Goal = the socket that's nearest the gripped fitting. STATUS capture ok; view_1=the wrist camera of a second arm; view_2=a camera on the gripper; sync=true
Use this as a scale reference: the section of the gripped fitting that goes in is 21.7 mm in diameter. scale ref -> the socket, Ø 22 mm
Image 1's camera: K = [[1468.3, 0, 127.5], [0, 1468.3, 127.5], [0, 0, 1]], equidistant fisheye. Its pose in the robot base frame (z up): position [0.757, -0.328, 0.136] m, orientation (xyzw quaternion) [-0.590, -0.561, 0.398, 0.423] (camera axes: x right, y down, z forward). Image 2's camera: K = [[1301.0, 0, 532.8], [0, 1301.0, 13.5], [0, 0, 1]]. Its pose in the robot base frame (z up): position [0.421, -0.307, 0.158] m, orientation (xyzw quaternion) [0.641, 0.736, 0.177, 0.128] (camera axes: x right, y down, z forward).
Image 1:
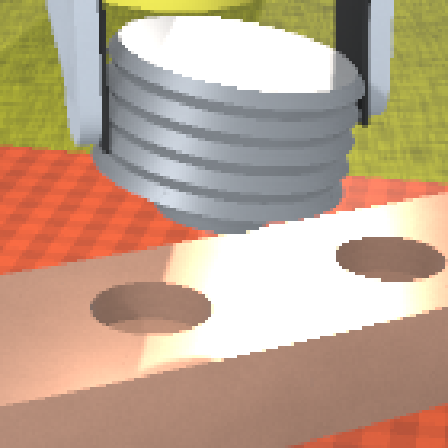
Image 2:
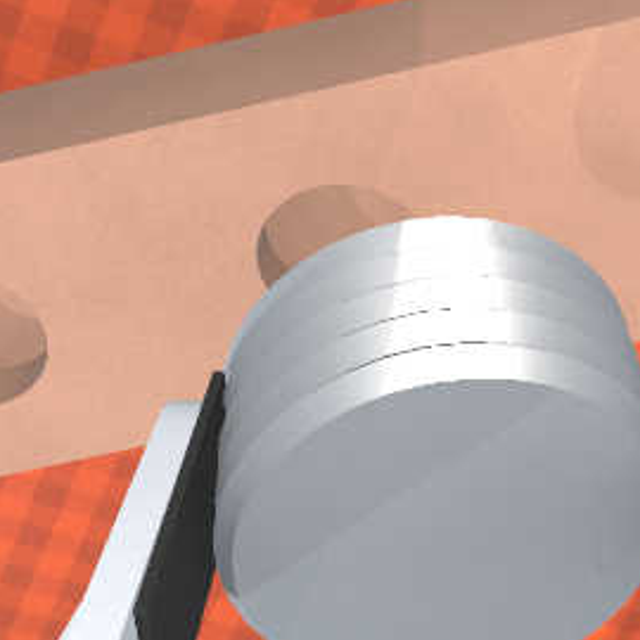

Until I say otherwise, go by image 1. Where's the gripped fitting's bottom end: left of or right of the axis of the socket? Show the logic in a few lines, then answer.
Leading end at [211, 209], socket at [151, 307]
Gap along the axis ≈ 17.6 mm
Pushed straight in, it lands at [208, 299]
Its miss has a component of 57.1 px right
Scale that way ≈ 5.57 px/mm
Offset = 57.1 / 5.57 = 10.3 mm
Answer: right

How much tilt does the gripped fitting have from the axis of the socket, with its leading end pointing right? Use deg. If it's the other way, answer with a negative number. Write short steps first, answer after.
Leading end at [211, 209]
20 mm back along its center line: [229, 102]
If it were straight, that would be at [213, 101]
The difference has a component of 16.1 px right
At about 5.82 px/mm, that's 16.1 / 5.82 = 2.8 mm
Its tail end leans asin(2.8 / 20) = 8° that way, so its leading end points left
Answer: -8

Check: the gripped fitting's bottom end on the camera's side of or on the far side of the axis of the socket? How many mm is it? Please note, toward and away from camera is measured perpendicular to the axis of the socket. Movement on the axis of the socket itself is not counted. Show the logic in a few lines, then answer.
Image 1: leading end at [211, 209], socket at [151, 307]
Image 2: leading end at [424, 338], socket at [343, 257]
Let g be the gap along the axis, d the offset away from image 1's camera, and s the offset to the right in image 1
s ≈ 10.3 mm
In image 1 it looks 17.3 mm out along the axis: 0.9 g + 0.44 d - 0.01 s = 17.3
In image 2 it looks 7.8 mm out along the axis: 0.59 g - 0.81 d + 0.04 s = 7.8
Solving: g = 17.5 mm, d = 3.7 mm
Answer: far side, 3.7 mm
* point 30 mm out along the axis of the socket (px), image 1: [153, 149]
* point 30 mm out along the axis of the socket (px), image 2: [317, 426]
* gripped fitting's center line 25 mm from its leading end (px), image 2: [449, 509]
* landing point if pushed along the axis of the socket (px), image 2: [429, 248]

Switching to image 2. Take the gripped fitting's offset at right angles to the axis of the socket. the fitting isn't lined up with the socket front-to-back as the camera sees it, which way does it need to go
back, away from the camera

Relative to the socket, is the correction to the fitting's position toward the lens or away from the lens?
Away from the lens
